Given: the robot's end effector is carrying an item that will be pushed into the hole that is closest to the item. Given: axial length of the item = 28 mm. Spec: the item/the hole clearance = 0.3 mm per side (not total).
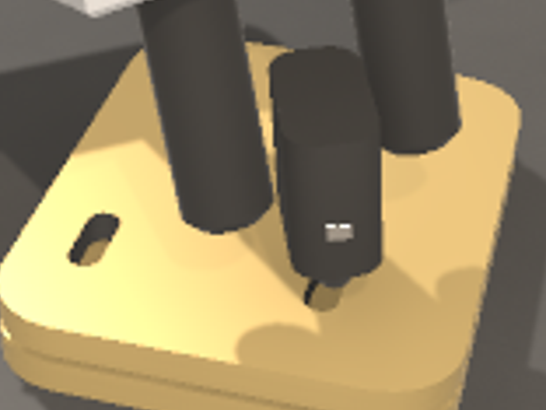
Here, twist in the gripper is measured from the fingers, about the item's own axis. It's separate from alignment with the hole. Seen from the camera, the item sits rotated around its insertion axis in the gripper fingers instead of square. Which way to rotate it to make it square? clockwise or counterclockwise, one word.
counterclockwise

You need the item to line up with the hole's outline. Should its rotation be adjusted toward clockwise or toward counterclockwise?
It should be adjusted toward clockwise.

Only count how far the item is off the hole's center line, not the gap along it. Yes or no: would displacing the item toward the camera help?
Yes

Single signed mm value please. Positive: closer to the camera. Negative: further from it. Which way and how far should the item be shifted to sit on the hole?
1.7

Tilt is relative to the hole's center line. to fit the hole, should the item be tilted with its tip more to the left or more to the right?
left

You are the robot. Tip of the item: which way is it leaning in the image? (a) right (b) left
a
